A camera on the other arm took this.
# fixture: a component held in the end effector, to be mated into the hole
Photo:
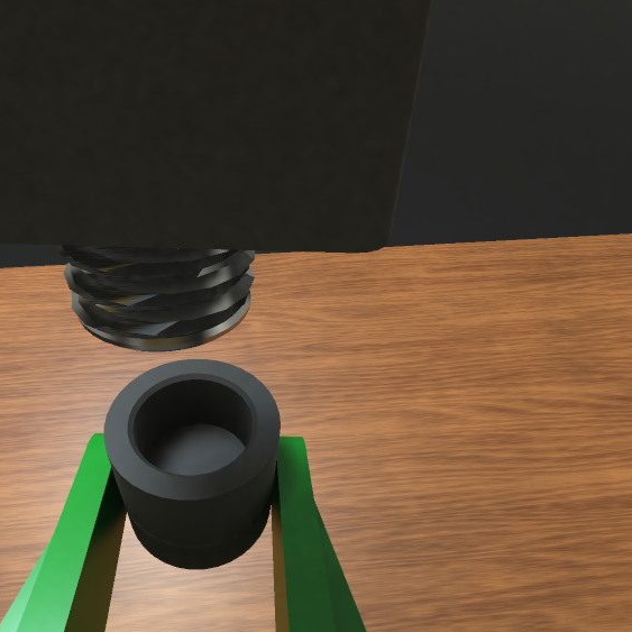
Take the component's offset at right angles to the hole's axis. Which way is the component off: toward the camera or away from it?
Toward the camera, 7.8 mm.

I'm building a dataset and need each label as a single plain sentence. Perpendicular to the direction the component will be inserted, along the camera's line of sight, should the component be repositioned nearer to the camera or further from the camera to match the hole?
It should be repositioned further from the camera.

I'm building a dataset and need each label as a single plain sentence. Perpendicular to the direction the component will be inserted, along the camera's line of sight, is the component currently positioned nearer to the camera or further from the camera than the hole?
It is positioned nearer to the camera.

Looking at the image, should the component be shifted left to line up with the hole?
No

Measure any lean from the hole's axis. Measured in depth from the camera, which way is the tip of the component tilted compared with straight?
Toward the camera
